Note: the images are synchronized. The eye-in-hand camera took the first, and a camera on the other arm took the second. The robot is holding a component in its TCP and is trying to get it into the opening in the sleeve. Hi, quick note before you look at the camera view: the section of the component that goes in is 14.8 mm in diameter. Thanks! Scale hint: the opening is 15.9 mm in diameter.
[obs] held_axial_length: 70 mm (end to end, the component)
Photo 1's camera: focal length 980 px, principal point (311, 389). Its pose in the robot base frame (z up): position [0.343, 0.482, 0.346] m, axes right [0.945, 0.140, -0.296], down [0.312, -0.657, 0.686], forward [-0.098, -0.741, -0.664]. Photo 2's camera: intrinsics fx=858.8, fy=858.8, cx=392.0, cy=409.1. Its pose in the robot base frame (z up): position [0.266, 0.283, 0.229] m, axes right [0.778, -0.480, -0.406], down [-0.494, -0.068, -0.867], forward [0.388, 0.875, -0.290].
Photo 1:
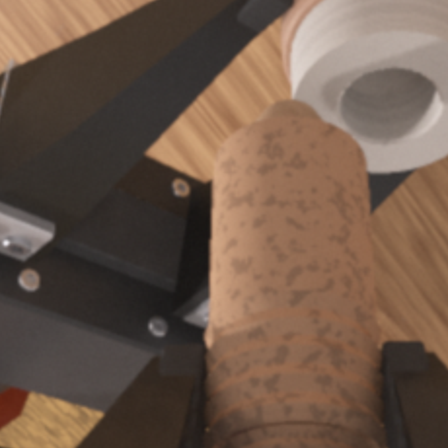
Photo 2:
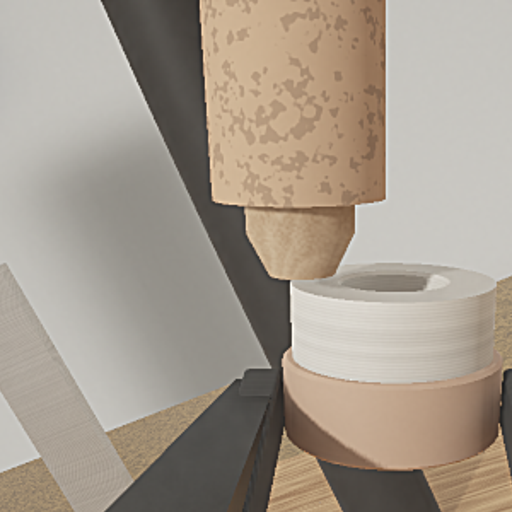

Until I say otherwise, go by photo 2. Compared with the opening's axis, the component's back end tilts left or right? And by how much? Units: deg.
left, 0.4°
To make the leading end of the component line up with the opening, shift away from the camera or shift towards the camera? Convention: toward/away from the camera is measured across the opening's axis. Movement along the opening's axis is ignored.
away
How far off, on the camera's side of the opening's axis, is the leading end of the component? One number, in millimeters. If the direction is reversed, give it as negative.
+8.9
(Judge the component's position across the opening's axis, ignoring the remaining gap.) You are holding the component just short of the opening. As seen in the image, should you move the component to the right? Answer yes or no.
Yes
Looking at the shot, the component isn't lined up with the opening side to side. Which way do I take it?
Right
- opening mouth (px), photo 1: (389, 107)
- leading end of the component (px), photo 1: (289, 120)
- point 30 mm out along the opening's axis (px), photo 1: (402, 263)
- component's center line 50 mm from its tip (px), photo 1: (294, 401)
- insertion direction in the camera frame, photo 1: [-0.02, -0.88, 0.47]
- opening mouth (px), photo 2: (393, 280)
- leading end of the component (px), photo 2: (302, 274)
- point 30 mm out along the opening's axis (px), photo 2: (395, 66)
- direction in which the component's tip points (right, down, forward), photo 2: [0.00, 0.95, 0.32]
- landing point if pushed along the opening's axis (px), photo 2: (302, 292)
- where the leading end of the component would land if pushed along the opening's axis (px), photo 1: (289, 108)
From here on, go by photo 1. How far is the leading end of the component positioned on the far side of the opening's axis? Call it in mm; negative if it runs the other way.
-1.3
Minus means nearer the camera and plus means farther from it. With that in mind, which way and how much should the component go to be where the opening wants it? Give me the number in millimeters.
+1.3 mm
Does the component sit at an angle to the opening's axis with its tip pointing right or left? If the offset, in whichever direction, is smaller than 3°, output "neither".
neither
